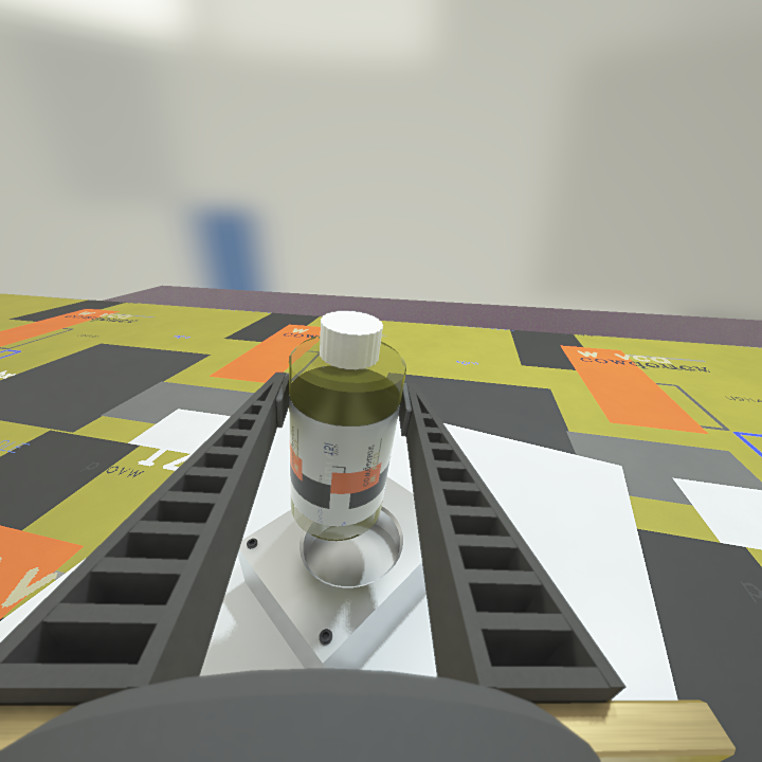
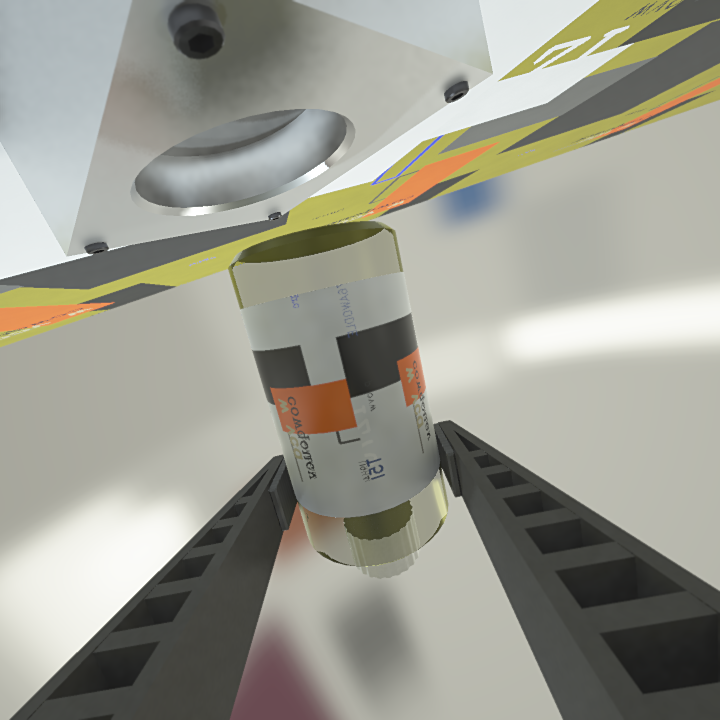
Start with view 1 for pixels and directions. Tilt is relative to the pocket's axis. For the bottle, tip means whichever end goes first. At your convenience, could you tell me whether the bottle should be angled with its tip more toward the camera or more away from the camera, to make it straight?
Toward

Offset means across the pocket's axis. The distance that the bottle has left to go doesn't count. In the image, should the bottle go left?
No

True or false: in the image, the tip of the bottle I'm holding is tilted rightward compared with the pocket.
False

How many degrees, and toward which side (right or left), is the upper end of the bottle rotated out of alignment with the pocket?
6° to the right

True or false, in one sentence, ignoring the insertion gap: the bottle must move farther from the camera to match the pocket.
False, it must not move farther from the camera.

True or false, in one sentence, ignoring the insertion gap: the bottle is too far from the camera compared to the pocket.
True, it is too far from the camera.

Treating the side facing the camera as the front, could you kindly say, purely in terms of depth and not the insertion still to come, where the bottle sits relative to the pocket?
Behind it
